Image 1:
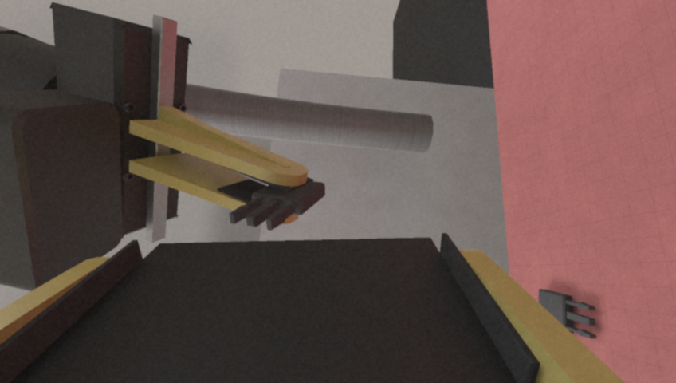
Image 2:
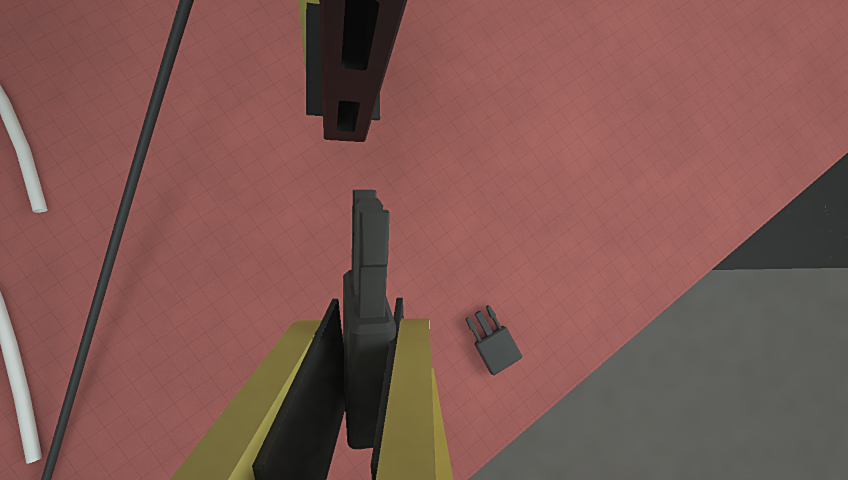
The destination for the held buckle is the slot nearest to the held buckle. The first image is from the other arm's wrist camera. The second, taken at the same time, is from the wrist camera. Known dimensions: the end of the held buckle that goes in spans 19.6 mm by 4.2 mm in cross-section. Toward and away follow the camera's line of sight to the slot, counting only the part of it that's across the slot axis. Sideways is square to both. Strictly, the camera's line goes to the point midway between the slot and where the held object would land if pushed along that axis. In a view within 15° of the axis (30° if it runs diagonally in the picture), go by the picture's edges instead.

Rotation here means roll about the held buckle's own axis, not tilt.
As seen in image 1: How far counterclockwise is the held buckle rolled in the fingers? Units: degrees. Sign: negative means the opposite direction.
14
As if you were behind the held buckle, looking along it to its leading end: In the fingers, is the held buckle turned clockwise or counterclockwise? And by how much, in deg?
Clockwise, 14°
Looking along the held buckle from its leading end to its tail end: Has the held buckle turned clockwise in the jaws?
No
